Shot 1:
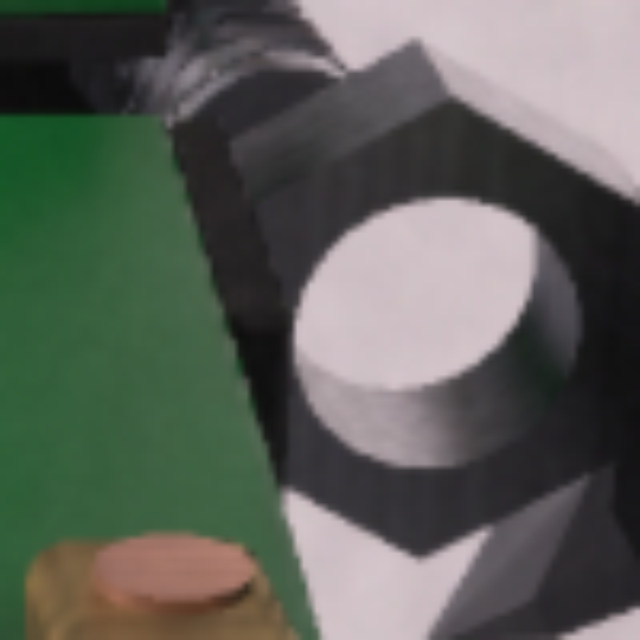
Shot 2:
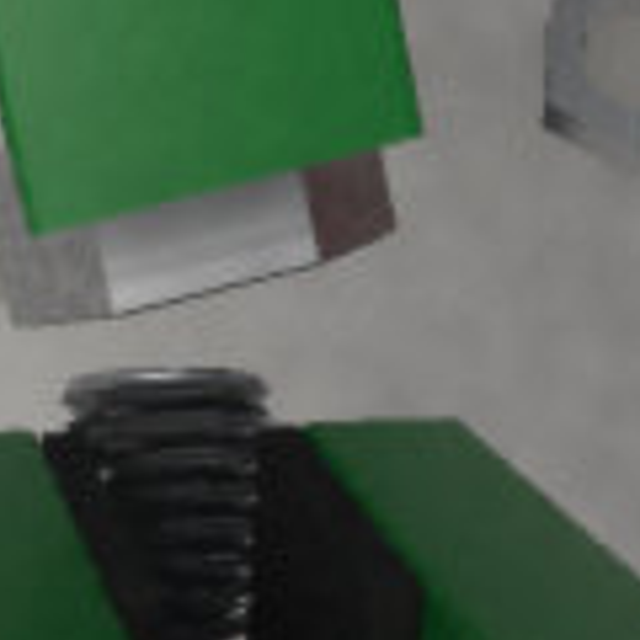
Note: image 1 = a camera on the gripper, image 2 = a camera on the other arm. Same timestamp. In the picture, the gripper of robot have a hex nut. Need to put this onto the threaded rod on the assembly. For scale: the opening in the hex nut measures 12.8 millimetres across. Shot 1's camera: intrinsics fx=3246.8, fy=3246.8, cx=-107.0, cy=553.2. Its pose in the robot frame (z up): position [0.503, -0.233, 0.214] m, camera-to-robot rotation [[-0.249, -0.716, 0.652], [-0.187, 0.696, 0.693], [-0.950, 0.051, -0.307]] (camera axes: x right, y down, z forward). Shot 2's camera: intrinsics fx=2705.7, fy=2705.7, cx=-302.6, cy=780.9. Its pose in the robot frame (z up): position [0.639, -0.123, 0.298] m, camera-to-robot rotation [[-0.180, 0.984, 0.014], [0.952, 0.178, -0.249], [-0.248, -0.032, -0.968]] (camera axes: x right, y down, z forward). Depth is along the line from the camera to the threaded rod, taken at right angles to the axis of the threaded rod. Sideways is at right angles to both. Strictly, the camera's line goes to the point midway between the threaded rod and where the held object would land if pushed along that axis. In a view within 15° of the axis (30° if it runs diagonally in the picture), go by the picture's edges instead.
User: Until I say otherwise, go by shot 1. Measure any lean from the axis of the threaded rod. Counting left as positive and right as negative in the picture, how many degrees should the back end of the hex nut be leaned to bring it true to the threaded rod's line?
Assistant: -4°
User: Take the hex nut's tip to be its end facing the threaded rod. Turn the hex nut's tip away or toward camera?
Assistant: toward
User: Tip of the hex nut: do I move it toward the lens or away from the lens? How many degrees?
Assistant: Toward the lens, 19°
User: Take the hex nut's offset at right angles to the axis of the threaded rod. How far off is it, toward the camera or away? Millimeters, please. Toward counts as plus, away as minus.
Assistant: -4.6 mm
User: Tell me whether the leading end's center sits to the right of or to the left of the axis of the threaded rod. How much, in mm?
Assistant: 2.5 mm right
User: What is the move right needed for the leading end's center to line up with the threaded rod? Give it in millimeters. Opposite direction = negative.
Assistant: -2.5
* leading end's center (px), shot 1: (401,263)
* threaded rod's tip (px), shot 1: (269,165)
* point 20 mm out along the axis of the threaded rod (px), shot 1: (425,391)
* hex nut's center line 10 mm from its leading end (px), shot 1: (435,334)
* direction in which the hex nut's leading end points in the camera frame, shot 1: [-0.01, -0.40, 0.92]
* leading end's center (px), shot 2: (203,282)
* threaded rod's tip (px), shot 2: (164,382)
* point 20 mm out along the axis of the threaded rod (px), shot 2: (167,22)
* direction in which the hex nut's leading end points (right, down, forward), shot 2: [0.25, 0.94, 0.21]
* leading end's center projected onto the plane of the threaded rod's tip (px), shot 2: (202,394)
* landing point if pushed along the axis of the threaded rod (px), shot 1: (353,196)
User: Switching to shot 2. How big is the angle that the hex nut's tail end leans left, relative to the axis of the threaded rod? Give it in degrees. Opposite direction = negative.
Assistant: 13
